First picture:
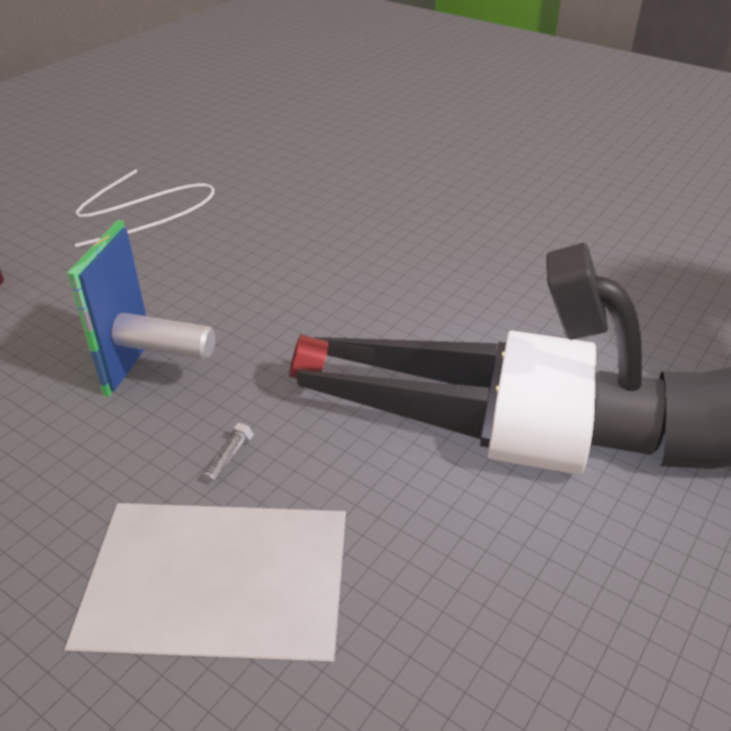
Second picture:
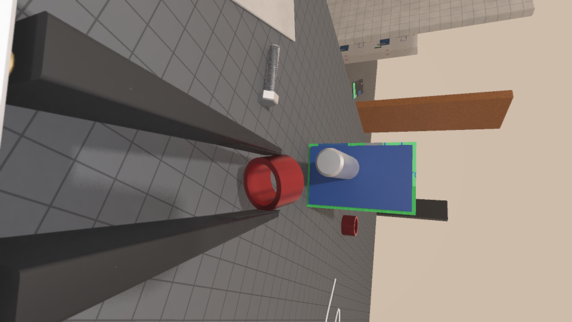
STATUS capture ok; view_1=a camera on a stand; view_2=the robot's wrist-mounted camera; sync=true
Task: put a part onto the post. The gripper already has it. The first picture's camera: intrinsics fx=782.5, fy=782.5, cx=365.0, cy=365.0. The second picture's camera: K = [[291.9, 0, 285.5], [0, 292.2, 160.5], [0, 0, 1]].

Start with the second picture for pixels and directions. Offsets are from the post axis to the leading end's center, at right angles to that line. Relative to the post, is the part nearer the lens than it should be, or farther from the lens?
Farther

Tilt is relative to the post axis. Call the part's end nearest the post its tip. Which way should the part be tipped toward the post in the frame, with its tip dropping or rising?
dropping

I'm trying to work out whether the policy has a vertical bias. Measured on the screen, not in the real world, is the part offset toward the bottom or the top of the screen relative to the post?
Bottom

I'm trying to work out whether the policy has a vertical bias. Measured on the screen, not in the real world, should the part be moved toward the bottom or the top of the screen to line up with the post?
Top

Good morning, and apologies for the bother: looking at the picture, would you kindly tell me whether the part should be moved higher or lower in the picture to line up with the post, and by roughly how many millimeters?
Higher, by 16.0 mm

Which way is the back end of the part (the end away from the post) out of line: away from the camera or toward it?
Away from the camera
